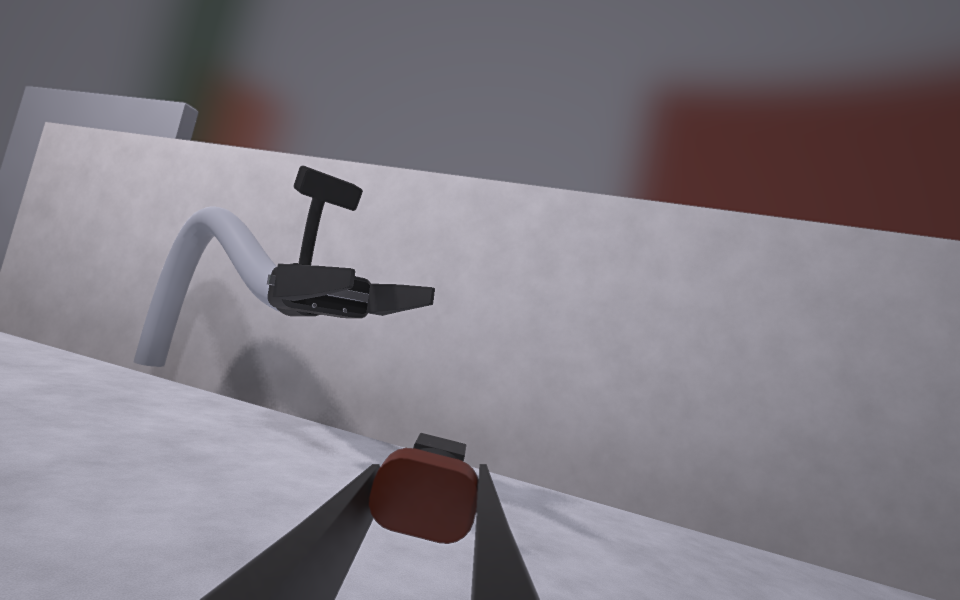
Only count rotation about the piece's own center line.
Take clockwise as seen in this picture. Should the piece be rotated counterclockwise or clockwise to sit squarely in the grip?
Counterclockwise

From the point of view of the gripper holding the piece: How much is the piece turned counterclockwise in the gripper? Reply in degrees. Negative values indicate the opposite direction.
-14.2

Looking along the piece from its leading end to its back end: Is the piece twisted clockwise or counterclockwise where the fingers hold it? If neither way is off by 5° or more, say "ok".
Counterclockwise
